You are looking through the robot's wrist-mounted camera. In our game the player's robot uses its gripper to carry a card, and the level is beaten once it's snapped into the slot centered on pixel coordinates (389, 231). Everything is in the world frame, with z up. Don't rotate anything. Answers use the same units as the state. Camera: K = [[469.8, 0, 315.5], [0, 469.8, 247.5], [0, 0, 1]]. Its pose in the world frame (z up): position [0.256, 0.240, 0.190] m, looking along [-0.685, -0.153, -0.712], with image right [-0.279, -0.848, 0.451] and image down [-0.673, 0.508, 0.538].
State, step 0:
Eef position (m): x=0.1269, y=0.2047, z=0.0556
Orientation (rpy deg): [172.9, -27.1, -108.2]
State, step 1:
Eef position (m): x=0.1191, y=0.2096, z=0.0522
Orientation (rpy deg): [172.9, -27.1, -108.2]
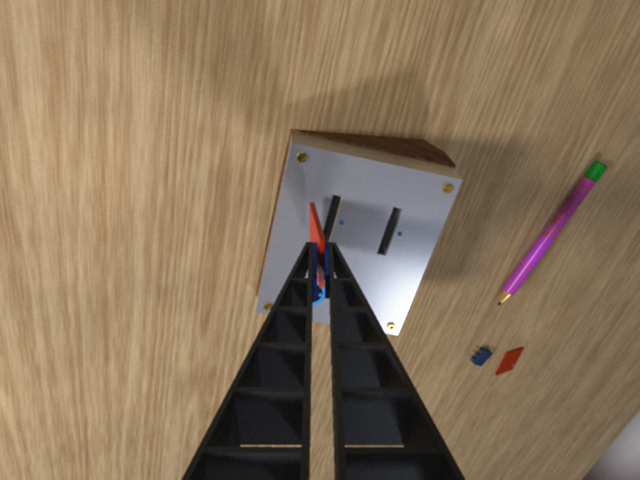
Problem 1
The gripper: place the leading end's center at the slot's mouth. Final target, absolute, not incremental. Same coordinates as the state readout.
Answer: x=0.0983, y=0.1769, z=0.0618
